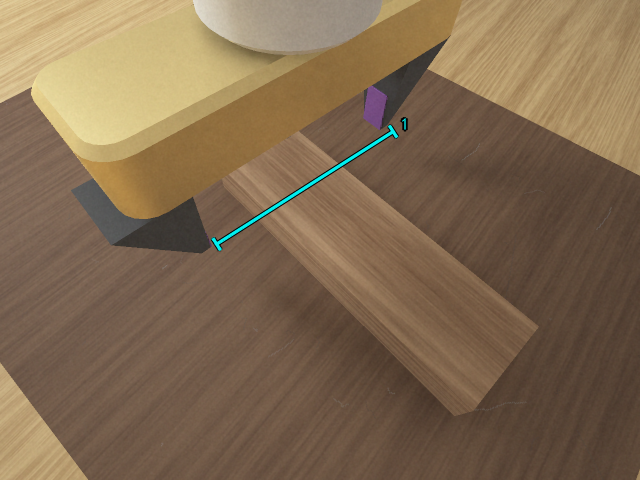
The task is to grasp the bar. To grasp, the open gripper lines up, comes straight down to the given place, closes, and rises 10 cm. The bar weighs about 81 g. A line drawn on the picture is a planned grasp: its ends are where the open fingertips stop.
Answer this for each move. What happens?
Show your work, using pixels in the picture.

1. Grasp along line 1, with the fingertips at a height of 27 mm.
Open fingertips: (216, 244) and (393, 131)
Way in: clear.
Between the pads: nothing. They close 8 mm short of it.
Answer: The fingers miss it, and close on air.
